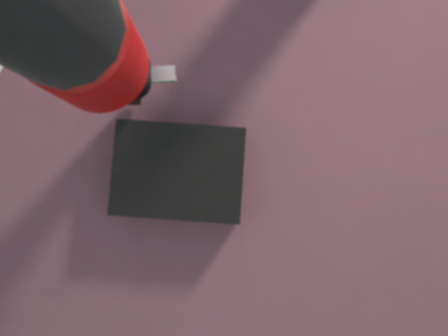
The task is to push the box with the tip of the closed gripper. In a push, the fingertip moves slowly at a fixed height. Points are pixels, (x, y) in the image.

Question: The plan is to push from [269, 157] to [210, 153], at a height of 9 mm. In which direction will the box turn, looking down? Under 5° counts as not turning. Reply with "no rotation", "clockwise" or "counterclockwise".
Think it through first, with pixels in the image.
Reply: In the image, it goes mostly left.
The center of mass is at [178, 171].
The push's line passes above the center of mass.
Pushing left, above the center of mass, turns it counterclockwise.
Answer: counterclockwise
